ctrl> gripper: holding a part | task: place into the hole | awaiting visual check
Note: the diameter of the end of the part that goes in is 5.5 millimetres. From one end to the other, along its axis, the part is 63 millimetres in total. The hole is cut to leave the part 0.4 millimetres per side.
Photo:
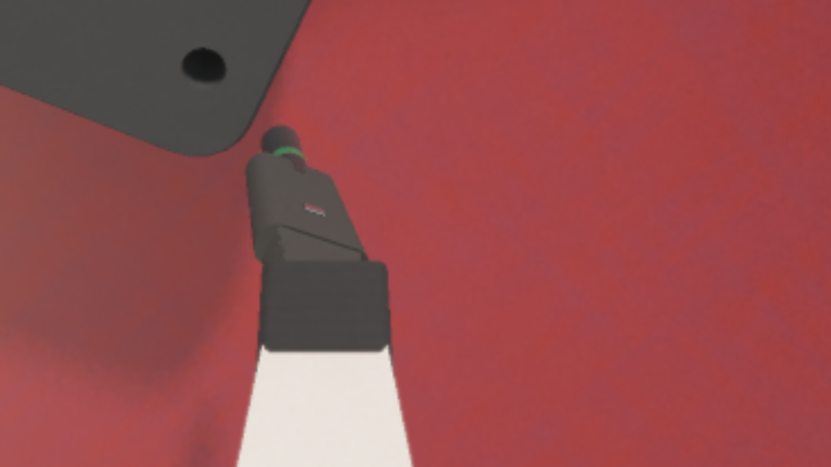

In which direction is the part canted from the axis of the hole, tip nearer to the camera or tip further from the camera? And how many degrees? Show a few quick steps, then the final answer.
Tip at (279, 142)
30 mm back along its center line: (309, 246)
If it were straight, that would be at (273, 265)
The difference has a component of 20.3 px nearer to the camera
At about 6.57 px/mm, that's 20.3 / 6.57 = 3.1 mm
Its rear end leans asin(3.1 / 30) = 6° that way, so its tip points further from the camera
Final answer: Further, 6°
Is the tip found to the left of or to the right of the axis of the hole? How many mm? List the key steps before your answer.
Tip at (279, 142), hole at (203, 68)
Gap along the axis ≈ 3.3 mm
Pushed straight in, it lands at (280, 130)
Its miss has a component of 81.7 px to the right
Scale that way ≈ 7.08 px/mm
Offset = 81.7 / 7.08 = 11.5 mm
Final answer: Right, 11.5 mm
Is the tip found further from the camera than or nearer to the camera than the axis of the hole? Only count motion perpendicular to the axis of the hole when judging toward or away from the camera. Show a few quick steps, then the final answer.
Tip at (279, 142), hole at (203, 68)
Gap along the axis ≈ 3.3 mm
Pushed straight in, it lands at (280, 130)
Its miss has a component of 53.2 px further from the camera
Scale that way ≈ 6.31 px/mm
Offset = 53.2 / 6.31 = 8.4 mm
Final answer: Further
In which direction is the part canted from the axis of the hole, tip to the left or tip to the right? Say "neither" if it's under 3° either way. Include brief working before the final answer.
Tip at (279, 142)
30 mm back along its center line: (309, 246)
If it were straight, that would be at (273, 265)
The difference has a component of 32.7 px to the right
At about 7.98 px/mm, that's 32.7 / 7.98 = 4.1 mm
Its rear end leans asin(4.1 / 30) = 8° that way, so its tip points to the left
Final answer: Left
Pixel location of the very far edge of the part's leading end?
(278, 159)
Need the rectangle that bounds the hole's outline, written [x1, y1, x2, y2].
[181, 47, 226, 89]
